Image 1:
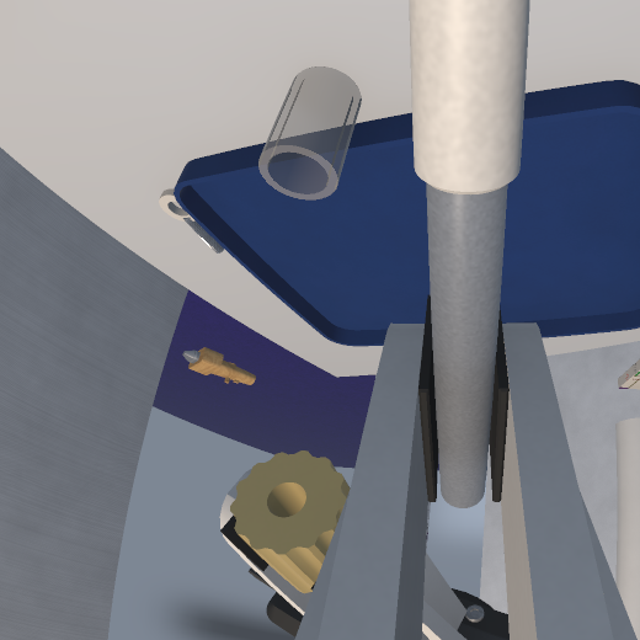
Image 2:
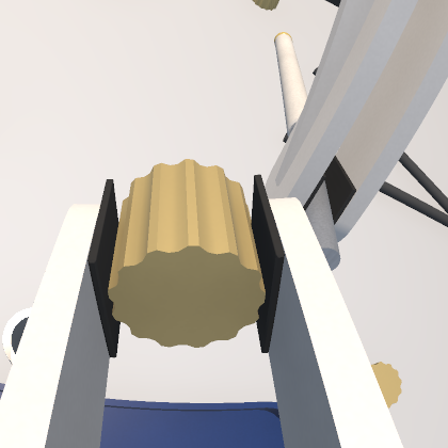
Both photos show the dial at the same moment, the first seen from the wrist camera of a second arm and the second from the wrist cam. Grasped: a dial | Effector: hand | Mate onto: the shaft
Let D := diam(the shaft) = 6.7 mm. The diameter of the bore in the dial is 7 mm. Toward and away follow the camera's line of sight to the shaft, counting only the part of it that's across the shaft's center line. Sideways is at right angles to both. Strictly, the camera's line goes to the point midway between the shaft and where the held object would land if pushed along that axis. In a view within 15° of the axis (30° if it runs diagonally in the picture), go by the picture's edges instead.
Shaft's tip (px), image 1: (462, 489)
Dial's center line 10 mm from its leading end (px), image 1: (308, 526)
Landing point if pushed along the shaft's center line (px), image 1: (279, 487)
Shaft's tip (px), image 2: (323, 261)
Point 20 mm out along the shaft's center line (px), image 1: (462, 535)
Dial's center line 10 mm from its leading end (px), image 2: (186, 254)
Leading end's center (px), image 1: (286, 499)

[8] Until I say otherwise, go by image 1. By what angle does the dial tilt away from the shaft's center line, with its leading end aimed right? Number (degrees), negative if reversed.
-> -7

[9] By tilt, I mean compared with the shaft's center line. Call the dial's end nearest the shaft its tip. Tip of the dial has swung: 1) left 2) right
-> 1

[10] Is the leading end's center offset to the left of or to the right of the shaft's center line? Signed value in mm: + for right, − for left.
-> -27.1

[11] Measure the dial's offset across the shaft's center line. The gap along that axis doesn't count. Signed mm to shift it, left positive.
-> -27.1 mm

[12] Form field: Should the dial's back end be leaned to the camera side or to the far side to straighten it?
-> The back end should be leaned 6° to the far side.

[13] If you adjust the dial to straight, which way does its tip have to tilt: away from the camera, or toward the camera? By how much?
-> Toward the camera, 6 degrees
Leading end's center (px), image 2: (184, 212)
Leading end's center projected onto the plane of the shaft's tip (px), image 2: (188, 197)
